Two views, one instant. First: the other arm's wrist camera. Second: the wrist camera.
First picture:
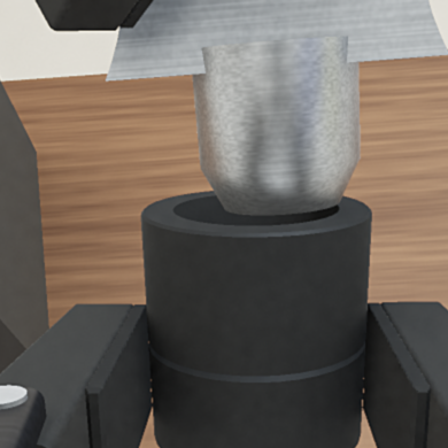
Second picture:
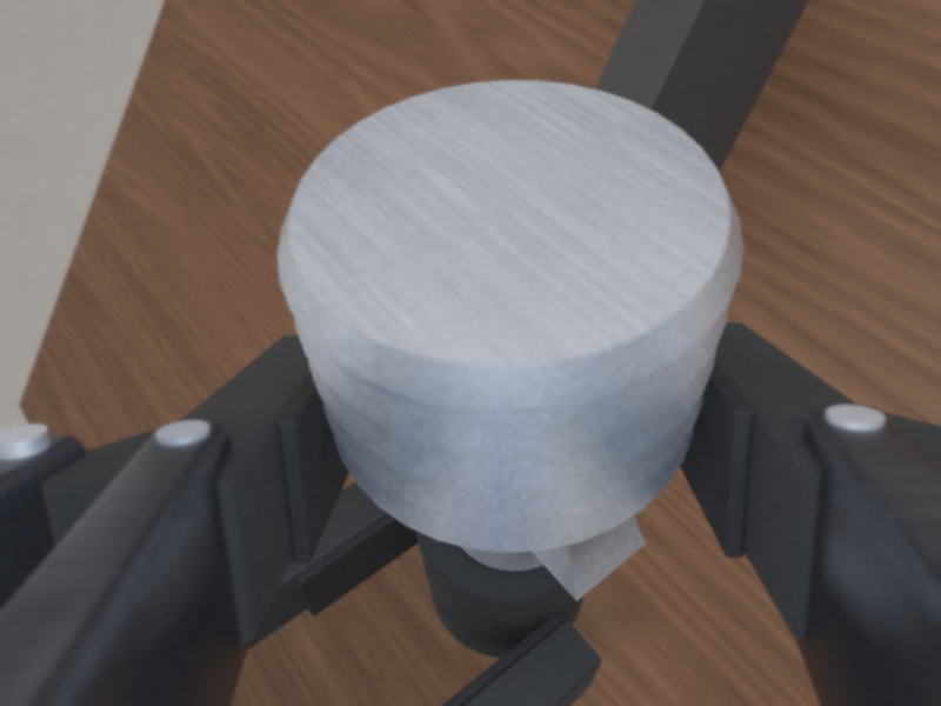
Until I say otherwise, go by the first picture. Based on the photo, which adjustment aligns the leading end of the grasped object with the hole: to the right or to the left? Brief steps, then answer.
Tip at (281, 204), hole at (256, 207)
Gap along the axis ≈ 0.7 mm
Pushed straight in, it lands at (281, 209)
Its miss has a component of 25.9 px to the right
Scale that way ≈ 7.1 px/mm
Offset = 25.9 / 7.1 = 3.6 mm
So: left

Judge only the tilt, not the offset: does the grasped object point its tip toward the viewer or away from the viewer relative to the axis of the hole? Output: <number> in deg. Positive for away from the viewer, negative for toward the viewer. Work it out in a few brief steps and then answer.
If it were straight, the grasped object would be seen about 79° from end-on
It's seen about 81° from end-on
Its rear end leans 81 - 79 = 2° away from the viewer, so its tip points toward the viewer
So: -2

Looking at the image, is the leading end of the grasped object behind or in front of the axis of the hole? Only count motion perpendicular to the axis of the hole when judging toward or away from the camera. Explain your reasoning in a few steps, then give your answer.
The first picture: tip at (281, 204), hole at (256, 207)
The second picture: tip at (514, 524), hole at (506, 506)
Let g be the gap along the axis, d the offset away from the first picture's camera, and s the offset to the right in the first picture
s ≈ 3.6 mm
In the first picture it looks 0.4 mm out along the axis: 0.98 g + 0.19 d = 0.4
In the second picture it looks 1.3 mm across the axis (right is positive): 0.79 d + 0.62 s = 1.3
Solving: g = 0.6 mm, d = -1.2 mm
So: in front
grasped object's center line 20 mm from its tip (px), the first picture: (273, 51)
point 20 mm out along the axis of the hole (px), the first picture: (255, 56)
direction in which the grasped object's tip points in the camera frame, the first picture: [0.07, 0.94, 0.34]
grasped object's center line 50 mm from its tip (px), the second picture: (508, 329)
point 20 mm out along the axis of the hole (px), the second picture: (505, 450)
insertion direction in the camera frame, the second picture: [0.04, 0.59, 0.80]
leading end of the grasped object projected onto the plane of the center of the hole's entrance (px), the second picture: (514, 526)

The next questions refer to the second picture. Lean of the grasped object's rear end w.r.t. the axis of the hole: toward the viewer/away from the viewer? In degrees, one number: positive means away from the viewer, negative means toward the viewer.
4

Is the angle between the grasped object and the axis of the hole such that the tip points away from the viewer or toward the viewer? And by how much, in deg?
toward, 4°

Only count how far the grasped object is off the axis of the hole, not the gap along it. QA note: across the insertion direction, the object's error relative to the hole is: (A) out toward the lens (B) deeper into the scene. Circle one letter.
A
